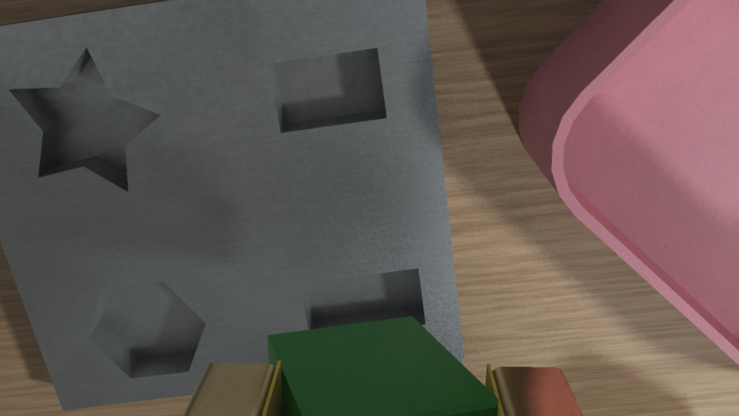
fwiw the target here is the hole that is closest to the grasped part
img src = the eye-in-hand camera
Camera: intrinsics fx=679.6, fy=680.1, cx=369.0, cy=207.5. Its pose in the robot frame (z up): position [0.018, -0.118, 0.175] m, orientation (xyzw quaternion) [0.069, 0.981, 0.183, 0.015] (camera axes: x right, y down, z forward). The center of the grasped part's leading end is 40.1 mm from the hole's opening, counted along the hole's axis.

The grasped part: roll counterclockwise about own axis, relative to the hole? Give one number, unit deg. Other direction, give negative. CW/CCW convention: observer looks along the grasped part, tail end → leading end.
-9
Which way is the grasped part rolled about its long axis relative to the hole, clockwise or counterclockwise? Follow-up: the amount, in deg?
clockwise, 9°
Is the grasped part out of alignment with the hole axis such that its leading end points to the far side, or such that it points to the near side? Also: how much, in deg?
far side, 10°
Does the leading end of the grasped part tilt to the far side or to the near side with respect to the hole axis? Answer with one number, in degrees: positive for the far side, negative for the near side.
10
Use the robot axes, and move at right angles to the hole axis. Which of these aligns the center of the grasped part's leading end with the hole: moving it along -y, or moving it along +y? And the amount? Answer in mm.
+y, 9.2 mm
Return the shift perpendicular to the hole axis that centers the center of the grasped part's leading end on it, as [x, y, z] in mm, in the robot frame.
[-2.8, 9.2, 0.0]
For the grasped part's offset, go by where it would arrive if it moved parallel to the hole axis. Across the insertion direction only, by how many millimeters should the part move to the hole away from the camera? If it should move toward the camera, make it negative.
+8.5 mm
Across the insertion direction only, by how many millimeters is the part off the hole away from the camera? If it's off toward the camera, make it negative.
-8.5 mm
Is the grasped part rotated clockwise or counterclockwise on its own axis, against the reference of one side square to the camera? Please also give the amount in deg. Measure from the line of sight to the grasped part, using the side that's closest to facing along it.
clockwise, 29°
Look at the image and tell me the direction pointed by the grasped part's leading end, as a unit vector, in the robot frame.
[0.32, 0.11, -0.94]
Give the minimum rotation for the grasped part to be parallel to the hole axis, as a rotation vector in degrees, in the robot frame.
[-6, 19, 0]
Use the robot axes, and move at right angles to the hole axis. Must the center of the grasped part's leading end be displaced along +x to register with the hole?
no
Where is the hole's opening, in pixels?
[363, 304]
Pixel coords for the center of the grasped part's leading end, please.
[341, 360]
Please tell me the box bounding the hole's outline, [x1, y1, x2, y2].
[299, 268, 425, 338]
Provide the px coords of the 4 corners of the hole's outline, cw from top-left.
[299, 283], [418, 268], [425, 324], [310, 338]
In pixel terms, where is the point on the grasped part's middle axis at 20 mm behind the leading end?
[370, 403]
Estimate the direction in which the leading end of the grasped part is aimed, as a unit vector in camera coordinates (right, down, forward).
[-0.30, -0.20, 0.93]
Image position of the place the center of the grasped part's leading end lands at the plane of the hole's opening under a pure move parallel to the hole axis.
[348, 275]
